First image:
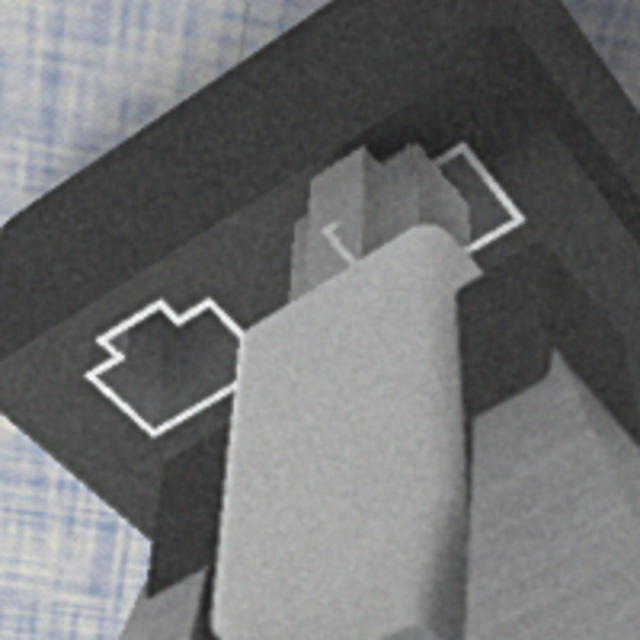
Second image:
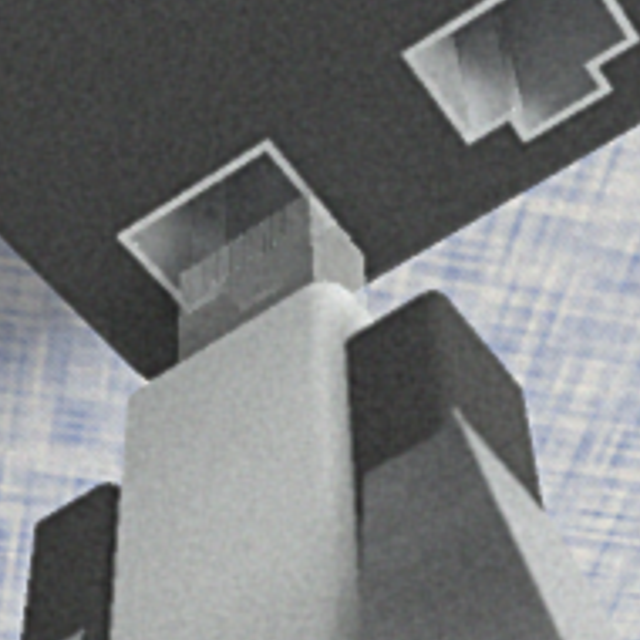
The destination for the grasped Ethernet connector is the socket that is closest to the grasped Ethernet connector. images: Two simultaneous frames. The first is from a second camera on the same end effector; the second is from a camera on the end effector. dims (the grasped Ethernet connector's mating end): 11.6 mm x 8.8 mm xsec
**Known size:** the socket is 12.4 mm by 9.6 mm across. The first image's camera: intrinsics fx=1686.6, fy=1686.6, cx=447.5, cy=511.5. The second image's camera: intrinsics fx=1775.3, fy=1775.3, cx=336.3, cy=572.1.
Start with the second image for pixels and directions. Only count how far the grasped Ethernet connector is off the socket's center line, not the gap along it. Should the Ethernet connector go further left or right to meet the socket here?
left
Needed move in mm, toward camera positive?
2.0 mm
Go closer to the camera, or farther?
Closer.
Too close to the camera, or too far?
Too far.
